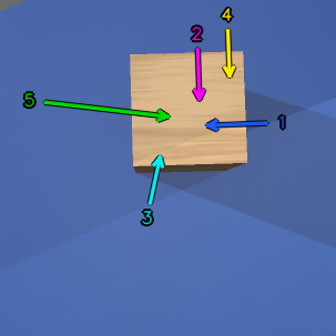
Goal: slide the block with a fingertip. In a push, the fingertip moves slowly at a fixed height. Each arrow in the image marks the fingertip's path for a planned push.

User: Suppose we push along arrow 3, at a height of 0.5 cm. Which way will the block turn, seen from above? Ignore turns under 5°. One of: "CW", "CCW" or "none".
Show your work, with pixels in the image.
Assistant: The push goes from [150, 203] to [160, 157].
In the image, it goes mostly up.
The center of mass is at [183, 119]. Projected to the push's height, it's at [180, 126].
The push's line passes left of the center of mass.
Pushing up, left of the center of mass, turns it clockwise.
Answer: CW
